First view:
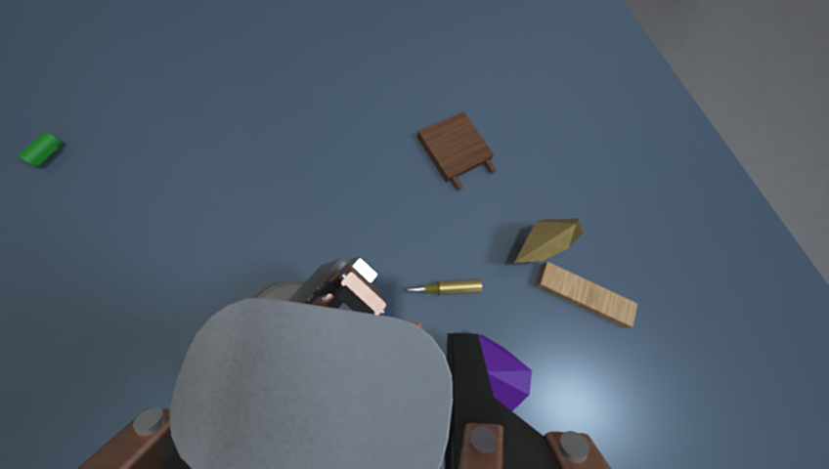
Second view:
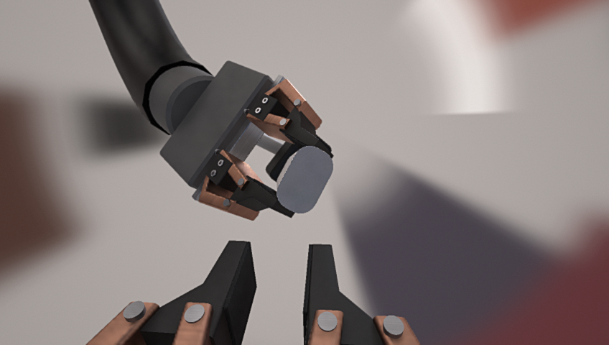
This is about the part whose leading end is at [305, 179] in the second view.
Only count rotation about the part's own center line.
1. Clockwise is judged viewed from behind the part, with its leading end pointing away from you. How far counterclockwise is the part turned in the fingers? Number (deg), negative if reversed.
-6

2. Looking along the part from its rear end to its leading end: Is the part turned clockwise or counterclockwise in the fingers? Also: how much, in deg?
6° clockwise

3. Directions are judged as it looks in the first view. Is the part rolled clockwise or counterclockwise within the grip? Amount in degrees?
6° clockwise

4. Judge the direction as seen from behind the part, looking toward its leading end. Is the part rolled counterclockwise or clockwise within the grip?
Clockwise

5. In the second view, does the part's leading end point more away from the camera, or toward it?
Toward
